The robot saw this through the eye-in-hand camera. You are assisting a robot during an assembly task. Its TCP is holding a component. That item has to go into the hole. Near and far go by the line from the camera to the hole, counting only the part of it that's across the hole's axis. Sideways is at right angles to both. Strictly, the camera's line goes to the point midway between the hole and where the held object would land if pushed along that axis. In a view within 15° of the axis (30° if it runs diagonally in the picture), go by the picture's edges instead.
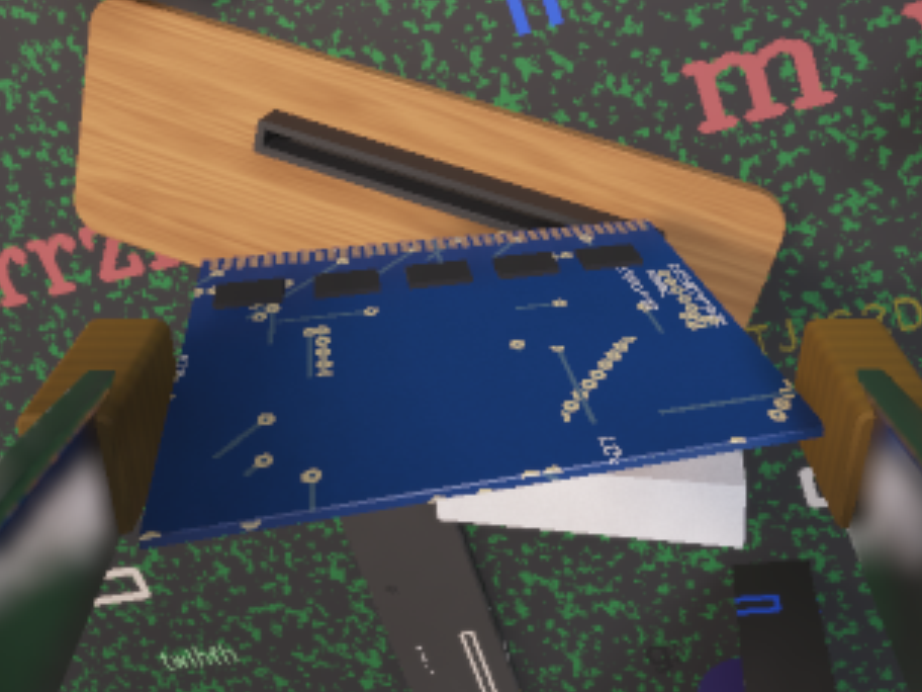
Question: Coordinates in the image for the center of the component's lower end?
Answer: (439, 242)
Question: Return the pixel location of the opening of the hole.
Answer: (453, 198)
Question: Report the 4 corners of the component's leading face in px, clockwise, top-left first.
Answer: (213, 258), (639, 219), (638, 227), (214, 267)
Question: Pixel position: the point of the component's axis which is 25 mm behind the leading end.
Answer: (465, 323)
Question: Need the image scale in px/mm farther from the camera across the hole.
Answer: 4.7
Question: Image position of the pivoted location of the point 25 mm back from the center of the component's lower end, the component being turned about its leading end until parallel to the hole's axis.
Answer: (394, 320)
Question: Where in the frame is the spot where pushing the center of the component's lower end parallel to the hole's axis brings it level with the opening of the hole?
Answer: (462, 200)
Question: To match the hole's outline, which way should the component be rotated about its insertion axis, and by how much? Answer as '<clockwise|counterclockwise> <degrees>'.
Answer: clockwise 13
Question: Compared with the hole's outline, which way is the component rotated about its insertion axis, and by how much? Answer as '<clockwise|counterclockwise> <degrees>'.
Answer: counterclockwise 13
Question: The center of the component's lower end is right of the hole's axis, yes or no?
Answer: yes
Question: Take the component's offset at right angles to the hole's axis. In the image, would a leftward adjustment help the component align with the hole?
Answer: Yes
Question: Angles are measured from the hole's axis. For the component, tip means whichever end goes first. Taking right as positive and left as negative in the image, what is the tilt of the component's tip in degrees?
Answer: -21°
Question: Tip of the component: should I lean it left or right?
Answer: Right.
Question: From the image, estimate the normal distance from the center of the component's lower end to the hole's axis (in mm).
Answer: 2
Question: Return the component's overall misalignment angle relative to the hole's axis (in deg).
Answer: 23
